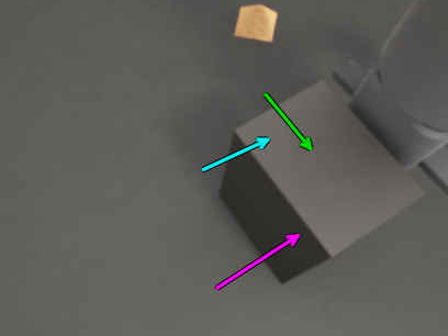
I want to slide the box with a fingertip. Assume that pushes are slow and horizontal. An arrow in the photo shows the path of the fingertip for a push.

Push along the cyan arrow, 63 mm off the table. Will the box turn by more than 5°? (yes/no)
yes
